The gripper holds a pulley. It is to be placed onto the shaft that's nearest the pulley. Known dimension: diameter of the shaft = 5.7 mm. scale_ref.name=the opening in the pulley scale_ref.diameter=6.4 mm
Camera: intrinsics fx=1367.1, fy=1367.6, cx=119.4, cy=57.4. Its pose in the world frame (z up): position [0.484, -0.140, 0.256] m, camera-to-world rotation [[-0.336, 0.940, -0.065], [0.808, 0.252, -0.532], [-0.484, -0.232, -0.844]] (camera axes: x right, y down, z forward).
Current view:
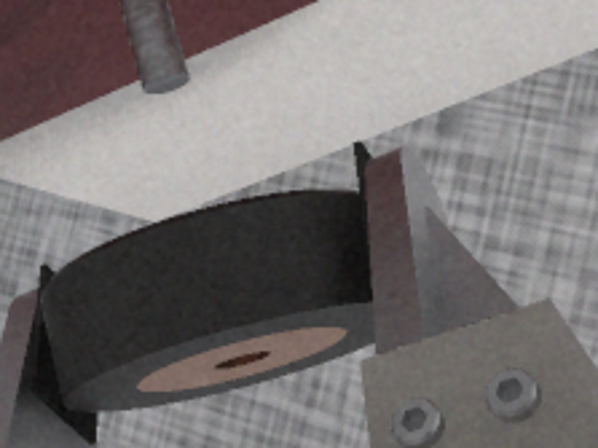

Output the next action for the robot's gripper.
It's lined up and straight, so push it straight on.
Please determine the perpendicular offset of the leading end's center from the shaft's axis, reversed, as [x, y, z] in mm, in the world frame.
[0.0, 0.0, 0.0]
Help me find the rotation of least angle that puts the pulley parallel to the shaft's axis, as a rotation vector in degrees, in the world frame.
[0, 0, 0]
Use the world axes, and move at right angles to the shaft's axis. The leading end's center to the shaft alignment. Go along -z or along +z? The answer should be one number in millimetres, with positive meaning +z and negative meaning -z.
0.0
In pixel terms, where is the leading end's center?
(212, 252)
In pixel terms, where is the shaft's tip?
(166, 84)
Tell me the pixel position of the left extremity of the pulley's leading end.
(41, 298)
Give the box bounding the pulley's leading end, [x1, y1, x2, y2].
[39, 185, 384, 309]
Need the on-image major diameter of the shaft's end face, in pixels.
49 px
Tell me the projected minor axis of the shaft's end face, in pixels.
17 px
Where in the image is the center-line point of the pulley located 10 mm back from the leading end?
(236, 340)
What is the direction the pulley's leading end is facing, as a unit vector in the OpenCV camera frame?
[-0.23, -0.89, 0.38]
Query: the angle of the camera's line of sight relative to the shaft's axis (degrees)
69 degrees
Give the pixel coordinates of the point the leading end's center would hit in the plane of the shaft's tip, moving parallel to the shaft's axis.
(166, 84)
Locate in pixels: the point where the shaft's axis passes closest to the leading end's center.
(212, 252)
